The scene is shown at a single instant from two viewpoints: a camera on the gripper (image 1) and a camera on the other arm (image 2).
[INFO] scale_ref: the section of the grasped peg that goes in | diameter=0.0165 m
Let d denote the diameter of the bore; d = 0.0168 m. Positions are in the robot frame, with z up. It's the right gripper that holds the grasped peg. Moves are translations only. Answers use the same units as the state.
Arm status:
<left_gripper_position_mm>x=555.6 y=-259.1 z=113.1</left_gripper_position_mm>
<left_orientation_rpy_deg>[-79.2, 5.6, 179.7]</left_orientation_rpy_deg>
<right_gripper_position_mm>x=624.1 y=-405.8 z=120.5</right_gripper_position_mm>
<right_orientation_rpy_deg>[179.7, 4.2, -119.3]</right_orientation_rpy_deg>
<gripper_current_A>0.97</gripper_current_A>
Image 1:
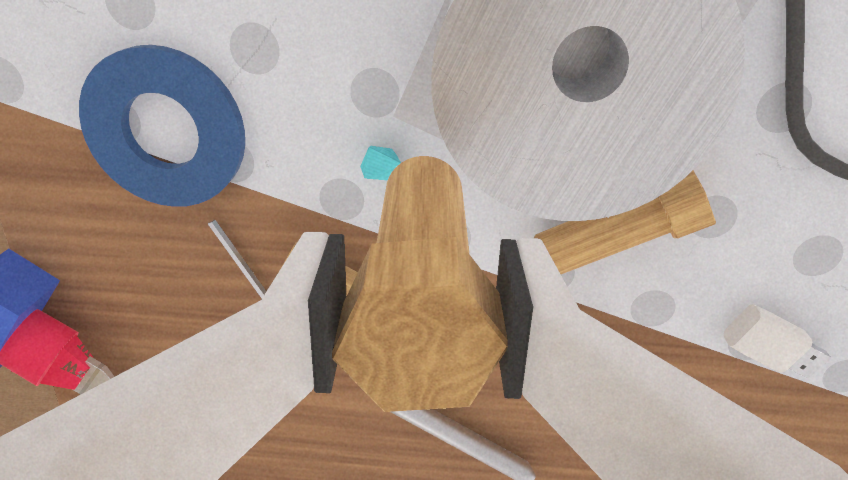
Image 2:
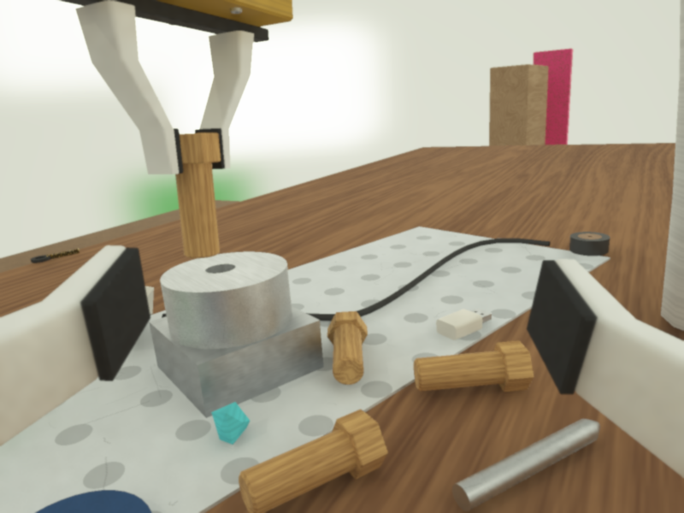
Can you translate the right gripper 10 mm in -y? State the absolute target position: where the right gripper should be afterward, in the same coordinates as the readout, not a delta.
x=624.1 y=-415.8 z=120.5
